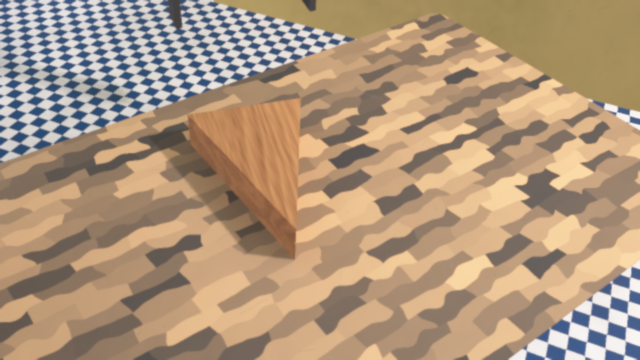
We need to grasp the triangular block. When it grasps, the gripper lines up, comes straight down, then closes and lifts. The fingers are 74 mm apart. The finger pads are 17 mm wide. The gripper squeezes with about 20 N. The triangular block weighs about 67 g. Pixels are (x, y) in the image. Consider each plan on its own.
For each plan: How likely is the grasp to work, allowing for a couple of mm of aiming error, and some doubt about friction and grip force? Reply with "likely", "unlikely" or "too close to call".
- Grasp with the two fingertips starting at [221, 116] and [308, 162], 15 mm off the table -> too close to call
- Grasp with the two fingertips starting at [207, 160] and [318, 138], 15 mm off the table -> likely
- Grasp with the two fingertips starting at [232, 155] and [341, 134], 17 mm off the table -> unlikely
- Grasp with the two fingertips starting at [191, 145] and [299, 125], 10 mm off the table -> unlikely
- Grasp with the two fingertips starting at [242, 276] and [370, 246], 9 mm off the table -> unlikely
